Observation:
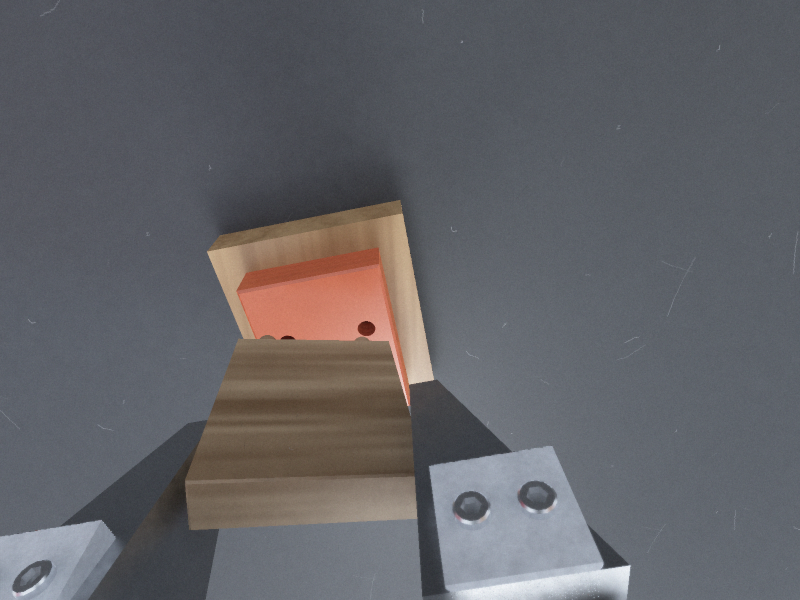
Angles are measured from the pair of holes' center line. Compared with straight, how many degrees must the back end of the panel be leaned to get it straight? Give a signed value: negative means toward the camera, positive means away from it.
+8°
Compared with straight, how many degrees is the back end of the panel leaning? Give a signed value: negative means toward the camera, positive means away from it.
-8°
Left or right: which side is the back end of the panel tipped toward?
Right
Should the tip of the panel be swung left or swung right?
It should be swung right.
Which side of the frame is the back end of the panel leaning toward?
Right
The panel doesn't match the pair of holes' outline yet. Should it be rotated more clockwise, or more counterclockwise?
It should be rotated more counterclockwise.
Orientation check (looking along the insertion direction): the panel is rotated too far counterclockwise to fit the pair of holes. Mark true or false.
False
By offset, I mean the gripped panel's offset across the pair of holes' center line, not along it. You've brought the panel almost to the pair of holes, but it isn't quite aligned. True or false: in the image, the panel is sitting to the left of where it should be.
True
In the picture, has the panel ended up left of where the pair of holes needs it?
Yes
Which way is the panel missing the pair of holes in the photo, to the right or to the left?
It's missing it to the left.
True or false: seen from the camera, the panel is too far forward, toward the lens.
True
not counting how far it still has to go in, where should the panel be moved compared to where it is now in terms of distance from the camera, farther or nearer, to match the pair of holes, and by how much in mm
farther, 9.0 mm
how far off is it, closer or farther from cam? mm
closer, 9.0 mm
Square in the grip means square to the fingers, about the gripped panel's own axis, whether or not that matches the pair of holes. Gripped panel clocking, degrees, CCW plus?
-16°
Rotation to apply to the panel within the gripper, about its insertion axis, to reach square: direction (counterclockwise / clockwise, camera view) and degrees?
counterclockwise, 16°
